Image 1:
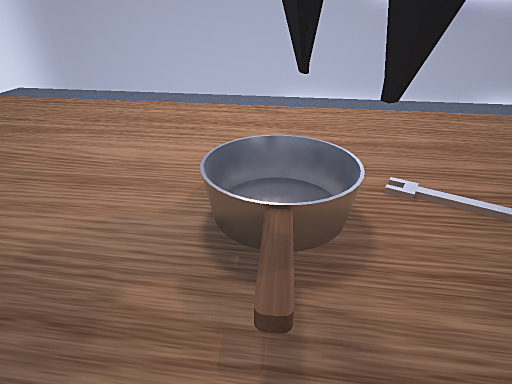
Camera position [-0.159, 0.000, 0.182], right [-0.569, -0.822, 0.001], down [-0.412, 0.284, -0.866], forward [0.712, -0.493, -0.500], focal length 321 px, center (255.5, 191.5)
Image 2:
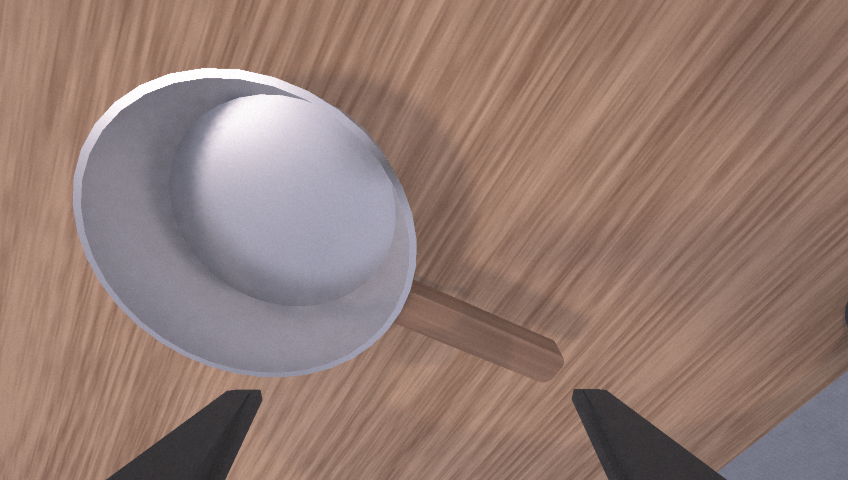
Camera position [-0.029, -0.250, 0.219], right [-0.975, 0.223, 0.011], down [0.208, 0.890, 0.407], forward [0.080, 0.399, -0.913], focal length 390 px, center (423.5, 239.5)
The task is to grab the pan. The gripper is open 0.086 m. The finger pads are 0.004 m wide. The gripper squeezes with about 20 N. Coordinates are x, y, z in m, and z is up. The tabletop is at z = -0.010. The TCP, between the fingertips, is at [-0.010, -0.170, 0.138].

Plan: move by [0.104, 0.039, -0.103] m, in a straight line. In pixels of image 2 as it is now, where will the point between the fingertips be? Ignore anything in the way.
[258, 339]

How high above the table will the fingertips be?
0.045 m

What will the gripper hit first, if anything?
The pan

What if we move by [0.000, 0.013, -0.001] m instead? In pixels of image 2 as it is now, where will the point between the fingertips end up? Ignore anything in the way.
[428, 425]

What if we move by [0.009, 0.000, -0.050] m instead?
[395, 300]

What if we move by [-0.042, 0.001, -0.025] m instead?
[543, 316]

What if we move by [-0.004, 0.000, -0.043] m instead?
[429, 303]
